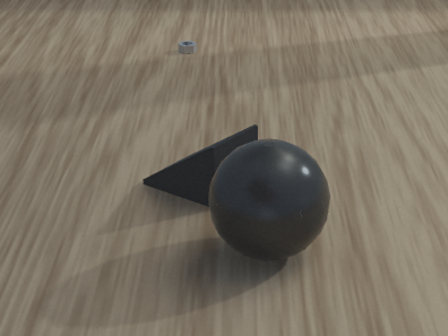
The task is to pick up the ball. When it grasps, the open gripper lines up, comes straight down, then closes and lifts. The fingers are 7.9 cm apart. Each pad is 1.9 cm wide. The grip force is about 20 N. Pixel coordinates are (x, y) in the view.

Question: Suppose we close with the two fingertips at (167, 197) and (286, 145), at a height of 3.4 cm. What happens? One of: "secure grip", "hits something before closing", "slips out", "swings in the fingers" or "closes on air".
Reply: slips out
